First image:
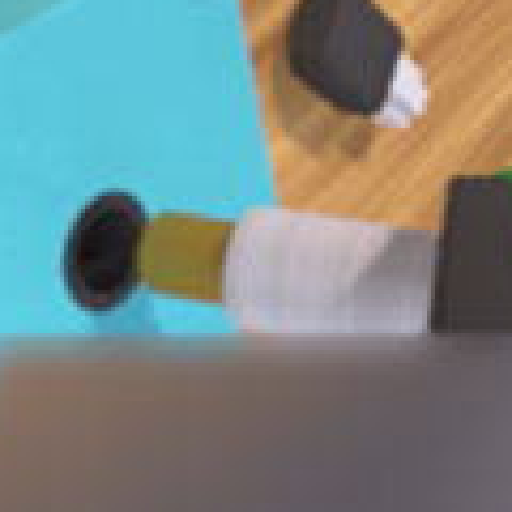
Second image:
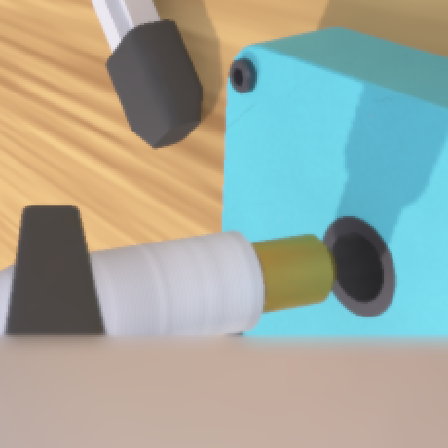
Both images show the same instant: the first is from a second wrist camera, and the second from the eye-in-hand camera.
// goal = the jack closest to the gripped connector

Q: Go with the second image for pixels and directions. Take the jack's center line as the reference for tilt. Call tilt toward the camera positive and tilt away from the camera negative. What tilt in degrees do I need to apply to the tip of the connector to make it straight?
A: -6°
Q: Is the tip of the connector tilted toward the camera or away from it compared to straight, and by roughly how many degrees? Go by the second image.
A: Toward the camera, 6°
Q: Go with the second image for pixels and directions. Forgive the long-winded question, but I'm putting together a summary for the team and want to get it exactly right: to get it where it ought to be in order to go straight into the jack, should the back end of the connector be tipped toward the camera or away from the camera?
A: Toward
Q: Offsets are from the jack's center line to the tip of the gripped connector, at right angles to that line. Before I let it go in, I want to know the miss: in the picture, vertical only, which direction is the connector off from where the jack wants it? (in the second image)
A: Up
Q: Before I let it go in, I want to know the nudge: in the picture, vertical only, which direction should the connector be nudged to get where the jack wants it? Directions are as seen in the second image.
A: Down
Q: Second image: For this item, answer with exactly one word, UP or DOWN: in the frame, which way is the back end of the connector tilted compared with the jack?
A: UP
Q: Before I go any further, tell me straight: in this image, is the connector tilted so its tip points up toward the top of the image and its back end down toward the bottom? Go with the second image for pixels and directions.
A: No
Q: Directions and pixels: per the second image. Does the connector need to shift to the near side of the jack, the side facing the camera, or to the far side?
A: near
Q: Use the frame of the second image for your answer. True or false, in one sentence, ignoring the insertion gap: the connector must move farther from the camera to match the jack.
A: False, it must not move farther from the camera.
